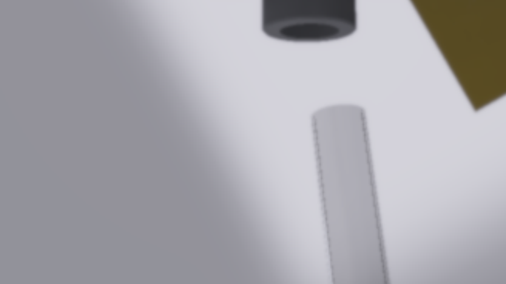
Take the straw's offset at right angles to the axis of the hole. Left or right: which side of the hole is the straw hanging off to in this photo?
right

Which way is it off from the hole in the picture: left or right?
Right

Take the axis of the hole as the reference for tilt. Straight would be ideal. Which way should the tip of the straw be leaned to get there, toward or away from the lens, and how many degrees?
Toward the lens, 11°

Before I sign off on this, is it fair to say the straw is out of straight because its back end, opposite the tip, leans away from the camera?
No

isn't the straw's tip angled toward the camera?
no

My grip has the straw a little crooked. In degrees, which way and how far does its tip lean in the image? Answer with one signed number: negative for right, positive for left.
5°

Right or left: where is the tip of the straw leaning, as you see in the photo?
left
